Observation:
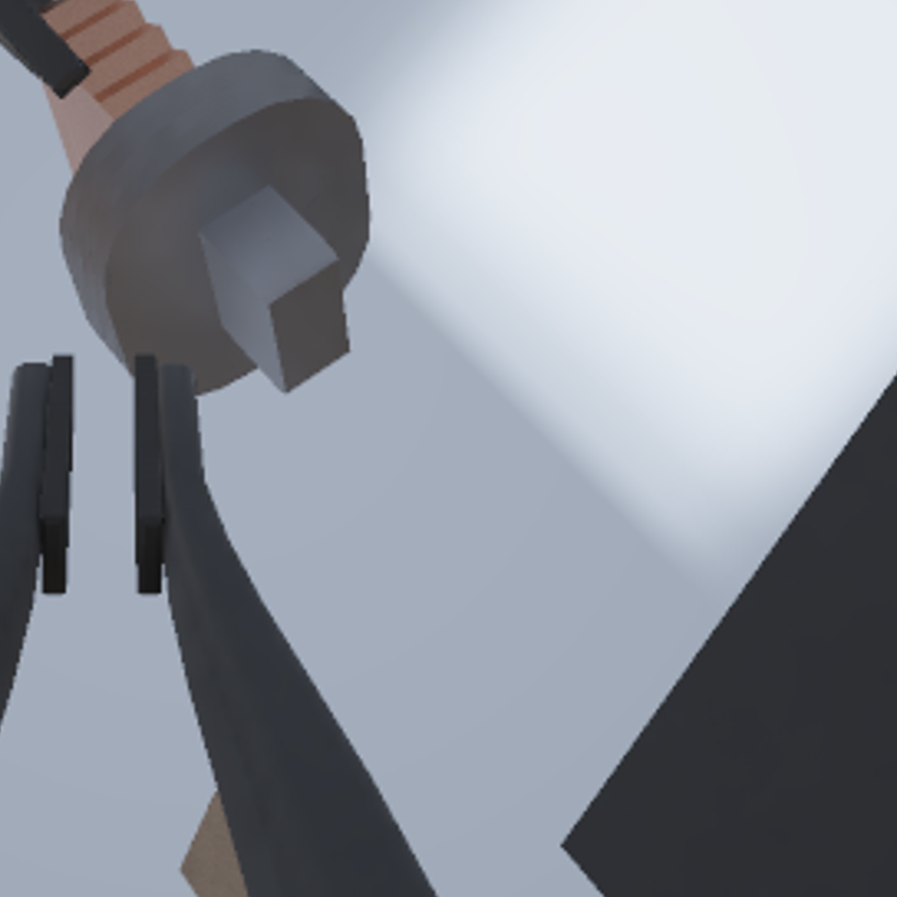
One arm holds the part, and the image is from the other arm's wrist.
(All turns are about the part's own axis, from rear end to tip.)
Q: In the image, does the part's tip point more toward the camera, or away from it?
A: Toward
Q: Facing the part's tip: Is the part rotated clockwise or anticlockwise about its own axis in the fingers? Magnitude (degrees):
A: Clockwise, 19.2°
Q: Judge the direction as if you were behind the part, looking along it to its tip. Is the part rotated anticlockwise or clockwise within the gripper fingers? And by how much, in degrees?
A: Anticlockwise, 19.2°
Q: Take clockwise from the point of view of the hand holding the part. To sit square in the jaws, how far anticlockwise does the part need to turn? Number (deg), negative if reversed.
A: -19.2
